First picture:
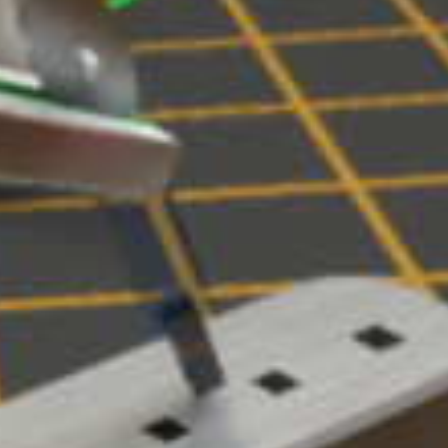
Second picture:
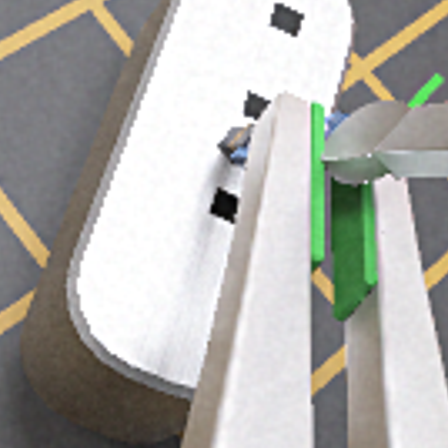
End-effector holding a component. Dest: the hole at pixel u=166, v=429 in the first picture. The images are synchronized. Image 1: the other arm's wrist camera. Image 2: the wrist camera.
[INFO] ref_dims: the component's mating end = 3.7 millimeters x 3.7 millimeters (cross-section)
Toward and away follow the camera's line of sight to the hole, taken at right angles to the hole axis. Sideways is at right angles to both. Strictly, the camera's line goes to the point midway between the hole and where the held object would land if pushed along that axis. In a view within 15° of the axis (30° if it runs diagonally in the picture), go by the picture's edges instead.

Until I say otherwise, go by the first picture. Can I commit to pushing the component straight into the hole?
No. Swing the component's upper end 16.4° right and 20.9° to the far side, pivoting on its leading end. Roll it 20.1° counterclockwise, as seen from its upper end. Shift the component 3.8 mm left and 6.9 mm to the near side. Then slide it straight in.

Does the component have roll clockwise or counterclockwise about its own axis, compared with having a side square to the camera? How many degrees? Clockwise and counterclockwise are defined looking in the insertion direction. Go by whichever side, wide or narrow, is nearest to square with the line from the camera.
Can't tell exactly from this view: probably between 30.0° clockwise and 22.0° counterclockwise. I'd look again from closer, or from another side.

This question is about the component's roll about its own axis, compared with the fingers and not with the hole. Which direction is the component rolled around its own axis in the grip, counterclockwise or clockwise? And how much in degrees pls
Hard to tell from this view: probably between 29.0° clockwise and 1.0° clockwise. A closer look or another angle would help.
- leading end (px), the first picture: (205, 381)
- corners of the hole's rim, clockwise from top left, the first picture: (140, 428), (168, 416), (192, 431), (165, 443)
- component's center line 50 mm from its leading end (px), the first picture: (72, 41)
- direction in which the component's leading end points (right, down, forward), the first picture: [0.39, 0.57, 0.73]
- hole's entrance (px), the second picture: (227, 206)
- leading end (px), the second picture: (233, 145)
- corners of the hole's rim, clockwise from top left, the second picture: (217, 187), (244, 200), (237, 225), (209, 212)
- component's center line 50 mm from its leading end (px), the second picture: (373, 142)
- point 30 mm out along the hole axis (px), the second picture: (328, 102)
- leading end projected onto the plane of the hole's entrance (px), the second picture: (226, 152)
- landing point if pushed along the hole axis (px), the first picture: (204, 398)

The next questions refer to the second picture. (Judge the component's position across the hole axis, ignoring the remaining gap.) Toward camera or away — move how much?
6.2 mm toward the camera.

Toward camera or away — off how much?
6.2 mm away from the camera.

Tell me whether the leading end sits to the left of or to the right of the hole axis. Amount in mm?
left, 4.8 mm

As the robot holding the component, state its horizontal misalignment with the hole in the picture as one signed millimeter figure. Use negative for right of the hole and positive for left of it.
+4.8 mm
